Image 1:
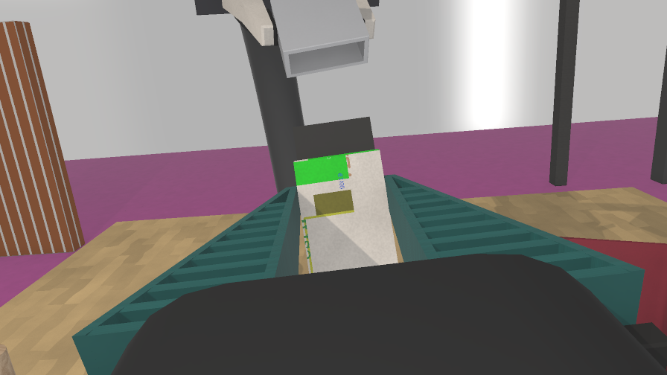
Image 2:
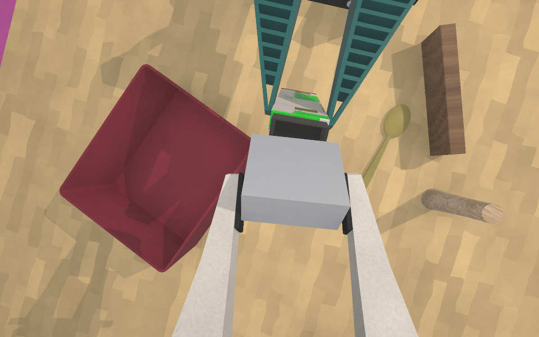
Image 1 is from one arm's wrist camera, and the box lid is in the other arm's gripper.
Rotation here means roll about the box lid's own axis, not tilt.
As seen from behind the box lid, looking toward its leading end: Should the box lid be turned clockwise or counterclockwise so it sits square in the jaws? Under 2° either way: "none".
counterclockwise

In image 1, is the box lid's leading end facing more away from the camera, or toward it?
toward

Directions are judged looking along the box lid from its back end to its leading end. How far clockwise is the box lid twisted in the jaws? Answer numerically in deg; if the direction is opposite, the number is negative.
9
